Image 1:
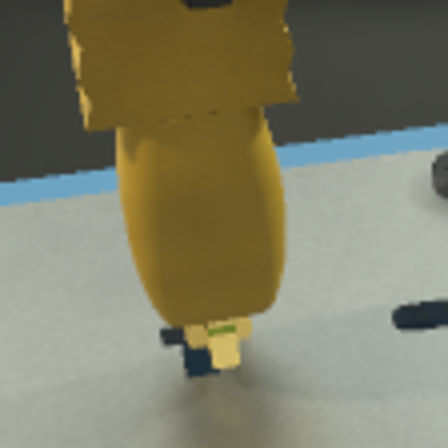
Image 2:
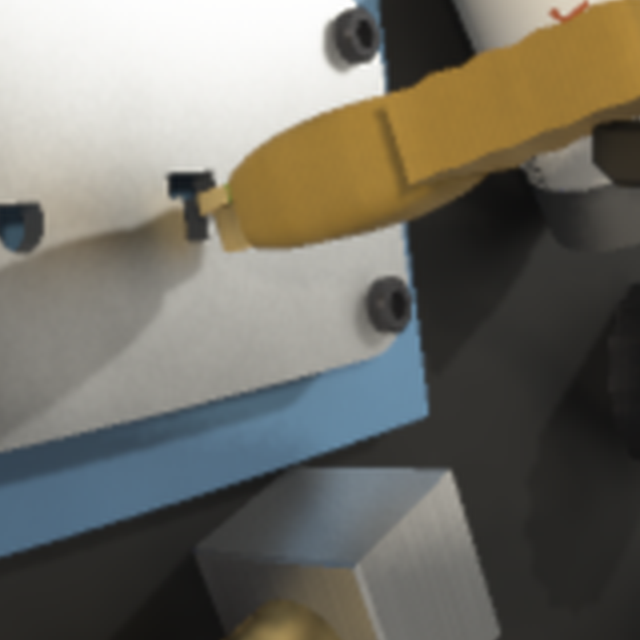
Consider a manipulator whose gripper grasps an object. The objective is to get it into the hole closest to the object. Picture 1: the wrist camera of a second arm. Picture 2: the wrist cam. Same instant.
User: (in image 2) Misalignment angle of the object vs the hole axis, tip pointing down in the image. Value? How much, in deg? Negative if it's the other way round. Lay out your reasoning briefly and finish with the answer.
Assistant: Tip at (223, 223)
30 mm back along its center line: (472, 125)
If it were straight, that would be at (487, 190)
The difference has a component of 66.5 px up in the image
At about 11.78 px/mm, that's 66.5 / 11.78 = 5.6 mm
Its back end leans asin(5.6 / 30) = 11° that way, so its tip points down in the image
So: 11
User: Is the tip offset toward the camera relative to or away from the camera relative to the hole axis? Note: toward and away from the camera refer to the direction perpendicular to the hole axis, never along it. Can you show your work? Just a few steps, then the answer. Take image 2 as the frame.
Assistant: Image 2: tip at (223, 223), hole at (194, 206)
Image 1: tip at (222, 350), hole at (199, 349)
Let g be the gap along the axis, d the offset away from image 2's camera, and s the offset downward in image 2
s ≈ 2.0 mm
In image 2 it looks 2.6 mm out along the axis: 0.73 g + 0.68 d - 0.01 s = 2.6
In image 1 it looks 2.1 mm across the axis (right is positive): 1.0 d + 0.04 s = 2.1
Solving: g = 1.7 mm, d = 2.0 mm
So: Away
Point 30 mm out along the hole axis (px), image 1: (168, 114)
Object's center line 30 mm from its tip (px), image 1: (185, 73)
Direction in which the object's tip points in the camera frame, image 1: [0.03, 0.80, 0.59]
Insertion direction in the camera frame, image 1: [-0.02, 0.68, 0.73]
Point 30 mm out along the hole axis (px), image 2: (455, 171)
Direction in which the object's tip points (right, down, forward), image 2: [-0.77, 0.35, 0.53]
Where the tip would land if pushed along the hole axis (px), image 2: (211, 225)
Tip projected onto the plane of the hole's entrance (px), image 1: (223, 361)
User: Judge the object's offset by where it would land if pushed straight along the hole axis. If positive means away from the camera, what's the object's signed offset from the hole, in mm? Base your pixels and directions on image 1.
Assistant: -1.9 mm
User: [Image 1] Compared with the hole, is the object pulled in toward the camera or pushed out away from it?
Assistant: Pulled in
